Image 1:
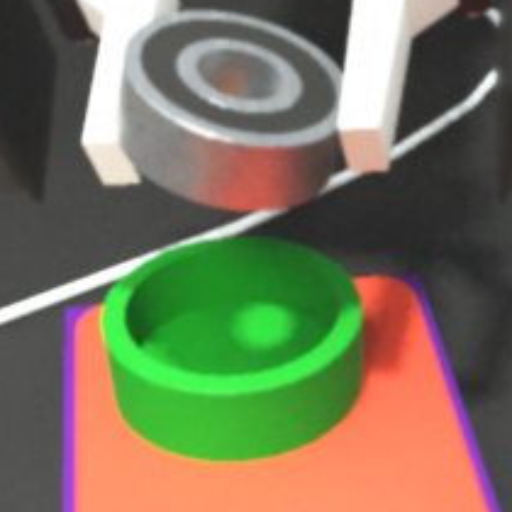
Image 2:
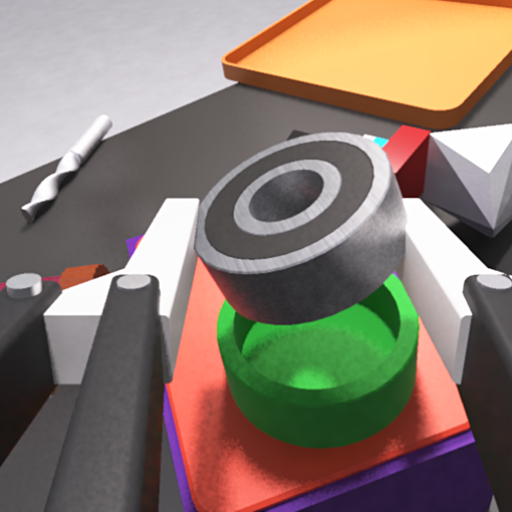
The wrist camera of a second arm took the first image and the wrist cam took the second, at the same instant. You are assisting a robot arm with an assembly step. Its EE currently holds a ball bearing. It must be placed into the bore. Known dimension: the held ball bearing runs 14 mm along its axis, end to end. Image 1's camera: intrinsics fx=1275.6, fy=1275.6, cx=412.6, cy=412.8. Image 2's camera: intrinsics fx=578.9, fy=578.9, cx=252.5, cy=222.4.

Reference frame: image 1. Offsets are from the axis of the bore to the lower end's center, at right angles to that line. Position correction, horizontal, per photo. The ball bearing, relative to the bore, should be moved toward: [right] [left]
Left
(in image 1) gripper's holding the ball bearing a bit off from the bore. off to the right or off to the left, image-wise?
to the right
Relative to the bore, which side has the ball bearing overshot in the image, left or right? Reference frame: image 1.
Right
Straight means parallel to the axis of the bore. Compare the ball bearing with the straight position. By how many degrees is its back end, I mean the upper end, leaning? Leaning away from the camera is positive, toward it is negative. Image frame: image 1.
-6°
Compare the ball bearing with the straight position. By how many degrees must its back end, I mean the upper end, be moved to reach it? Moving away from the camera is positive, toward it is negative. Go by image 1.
+6°
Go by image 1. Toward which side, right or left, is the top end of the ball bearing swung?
right
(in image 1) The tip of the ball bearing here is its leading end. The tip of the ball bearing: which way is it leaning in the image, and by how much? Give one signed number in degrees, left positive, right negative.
14°
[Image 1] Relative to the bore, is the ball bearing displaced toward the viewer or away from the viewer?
Away from the viewer
